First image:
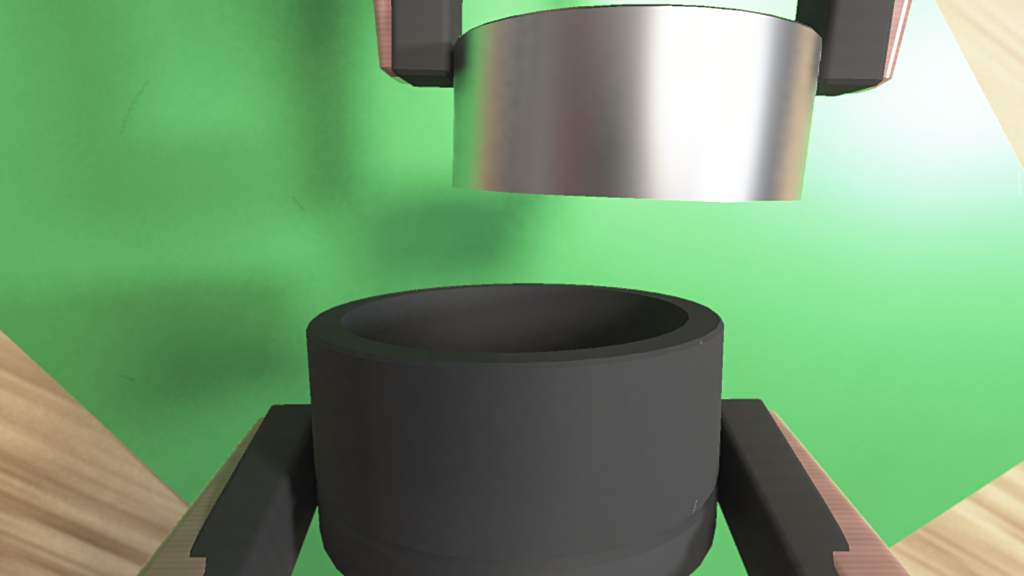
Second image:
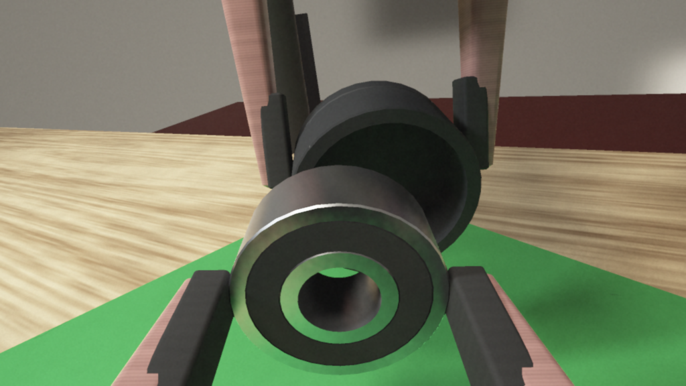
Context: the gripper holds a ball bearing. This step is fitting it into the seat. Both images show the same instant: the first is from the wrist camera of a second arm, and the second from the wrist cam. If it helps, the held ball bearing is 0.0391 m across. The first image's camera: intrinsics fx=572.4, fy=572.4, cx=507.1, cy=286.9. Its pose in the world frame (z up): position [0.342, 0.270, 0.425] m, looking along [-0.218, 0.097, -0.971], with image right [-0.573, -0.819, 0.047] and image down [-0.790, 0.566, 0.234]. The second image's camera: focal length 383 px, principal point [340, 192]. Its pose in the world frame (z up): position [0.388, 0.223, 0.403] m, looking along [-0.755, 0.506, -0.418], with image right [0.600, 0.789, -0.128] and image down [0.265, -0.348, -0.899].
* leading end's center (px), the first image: [617, 191]
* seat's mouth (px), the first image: [514, 309]
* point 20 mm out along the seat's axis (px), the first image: [511, 134]
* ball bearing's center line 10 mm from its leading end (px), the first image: [624, 103]
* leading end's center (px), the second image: [338, 249]
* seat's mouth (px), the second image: [386, 201]
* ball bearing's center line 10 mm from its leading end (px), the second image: [339, 280]
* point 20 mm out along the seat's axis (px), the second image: [403, 253]
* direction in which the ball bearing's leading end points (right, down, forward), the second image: [-0.01, -0.45, 0.89]
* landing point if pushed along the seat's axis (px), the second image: [335, 215]
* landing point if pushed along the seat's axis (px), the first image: [616, 304]

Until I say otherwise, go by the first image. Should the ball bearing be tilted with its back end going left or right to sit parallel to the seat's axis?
left

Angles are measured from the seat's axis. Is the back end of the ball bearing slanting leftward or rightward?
It slants rightward.

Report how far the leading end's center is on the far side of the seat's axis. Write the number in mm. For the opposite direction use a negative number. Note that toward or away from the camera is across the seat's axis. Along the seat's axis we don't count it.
3.8

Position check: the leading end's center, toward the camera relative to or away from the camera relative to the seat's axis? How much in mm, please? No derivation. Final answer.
away, 3.8 mm

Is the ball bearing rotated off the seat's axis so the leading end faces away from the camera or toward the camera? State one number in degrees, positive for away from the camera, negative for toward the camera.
3

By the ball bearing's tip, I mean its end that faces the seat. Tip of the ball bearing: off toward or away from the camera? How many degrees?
Away, 3°

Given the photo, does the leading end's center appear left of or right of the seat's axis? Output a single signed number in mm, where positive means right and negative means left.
12.2

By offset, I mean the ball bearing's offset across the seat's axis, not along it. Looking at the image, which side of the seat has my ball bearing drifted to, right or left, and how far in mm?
Right, 12.2 mm

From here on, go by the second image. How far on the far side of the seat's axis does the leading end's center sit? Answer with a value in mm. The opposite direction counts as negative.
1.0

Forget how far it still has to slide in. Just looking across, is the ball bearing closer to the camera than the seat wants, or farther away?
farther away
